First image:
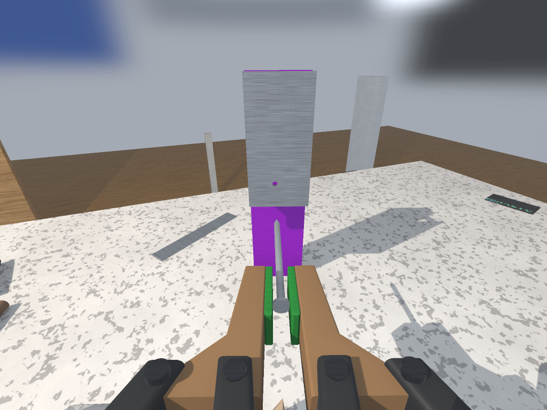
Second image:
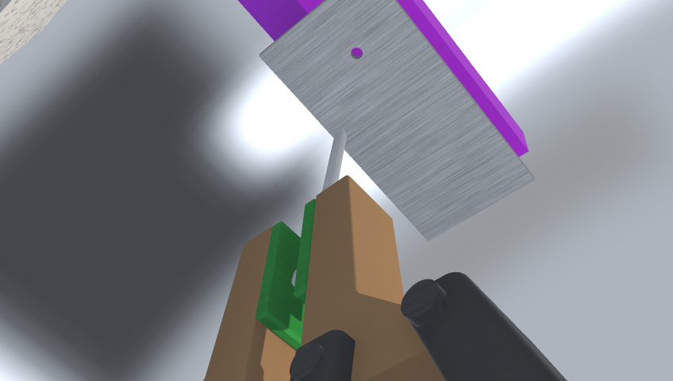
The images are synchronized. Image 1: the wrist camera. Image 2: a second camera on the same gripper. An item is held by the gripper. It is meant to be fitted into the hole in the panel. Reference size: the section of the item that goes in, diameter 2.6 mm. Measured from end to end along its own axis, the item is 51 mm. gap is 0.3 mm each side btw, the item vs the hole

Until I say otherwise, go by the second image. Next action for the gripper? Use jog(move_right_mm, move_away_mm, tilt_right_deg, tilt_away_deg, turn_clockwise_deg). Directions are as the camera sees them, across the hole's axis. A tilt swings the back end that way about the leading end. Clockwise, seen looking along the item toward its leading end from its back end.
jog(-0.2, 0.1, 0, 0, 0)
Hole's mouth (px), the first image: (274, 183)
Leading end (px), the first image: (276, 219)
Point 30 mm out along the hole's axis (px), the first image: (276, 206)
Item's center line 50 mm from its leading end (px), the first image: (281, 304)
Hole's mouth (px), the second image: (356, 53)
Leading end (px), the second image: (342, 127)
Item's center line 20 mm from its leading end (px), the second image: (332, 176)
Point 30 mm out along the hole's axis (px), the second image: (347, 100)
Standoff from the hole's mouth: 43.9 mm
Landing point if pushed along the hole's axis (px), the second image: (357, 53)
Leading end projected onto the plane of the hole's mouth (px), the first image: (274, 183)
